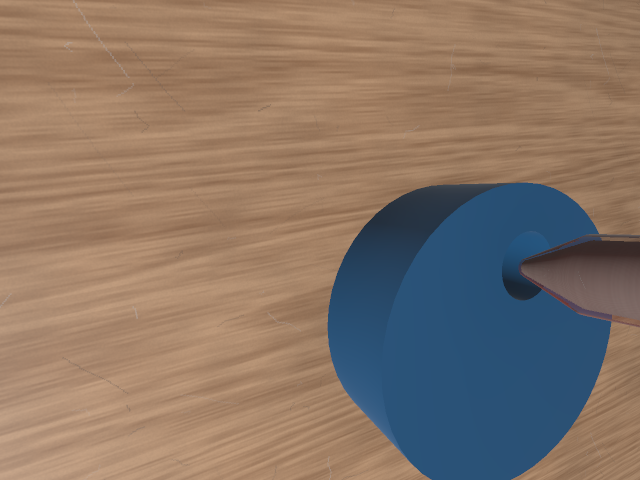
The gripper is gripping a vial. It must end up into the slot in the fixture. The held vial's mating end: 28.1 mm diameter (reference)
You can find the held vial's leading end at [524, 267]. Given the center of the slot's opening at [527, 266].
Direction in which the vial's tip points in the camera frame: [-0.38, -0.04, 0.92]
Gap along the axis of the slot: 0.18 cm
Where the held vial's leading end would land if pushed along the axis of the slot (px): [520, 266]

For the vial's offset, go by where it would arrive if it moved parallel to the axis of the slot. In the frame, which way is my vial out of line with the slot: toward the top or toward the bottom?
bottom

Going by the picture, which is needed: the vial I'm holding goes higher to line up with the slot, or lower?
higher

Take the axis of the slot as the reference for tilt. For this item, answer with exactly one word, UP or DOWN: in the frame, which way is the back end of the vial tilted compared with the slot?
UP

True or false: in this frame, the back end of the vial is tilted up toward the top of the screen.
True

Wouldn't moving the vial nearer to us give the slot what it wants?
No

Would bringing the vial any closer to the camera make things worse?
Yes

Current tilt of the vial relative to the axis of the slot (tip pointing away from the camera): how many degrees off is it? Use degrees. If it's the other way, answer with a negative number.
+1
